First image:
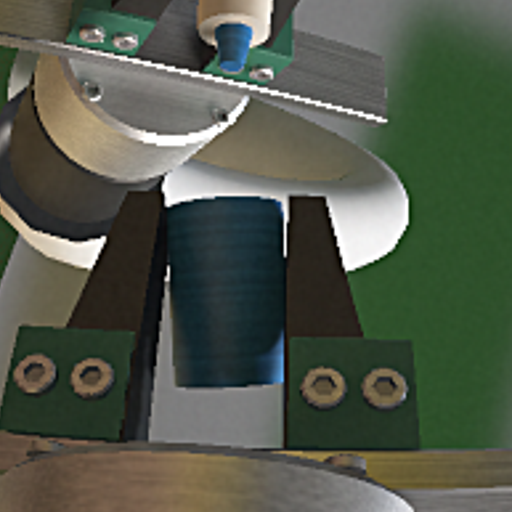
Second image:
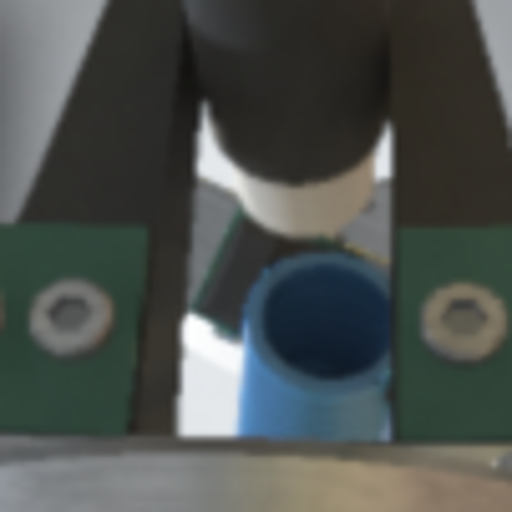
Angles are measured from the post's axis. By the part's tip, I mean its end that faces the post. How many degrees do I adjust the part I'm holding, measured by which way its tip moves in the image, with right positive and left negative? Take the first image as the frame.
5°

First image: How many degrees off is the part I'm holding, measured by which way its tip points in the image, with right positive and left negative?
-5°

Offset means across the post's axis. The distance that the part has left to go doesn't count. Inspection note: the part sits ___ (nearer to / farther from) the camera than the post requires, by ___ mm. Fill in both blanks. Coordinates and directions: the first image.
Nearer to, 1.8 mm

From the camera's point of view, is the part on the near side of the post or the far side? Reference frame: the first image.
The near side.

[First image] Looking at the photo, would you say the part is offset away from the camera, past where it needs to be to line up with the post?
No

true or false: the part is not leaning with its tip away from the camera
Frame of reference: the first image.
true

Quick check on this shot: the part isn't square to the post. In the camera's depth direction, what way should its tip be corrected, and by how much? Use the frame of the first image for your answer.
Away from the camera, 7°

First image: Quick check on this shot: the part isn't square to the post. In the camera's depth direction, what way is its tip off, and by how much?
Toward the camera, 7°
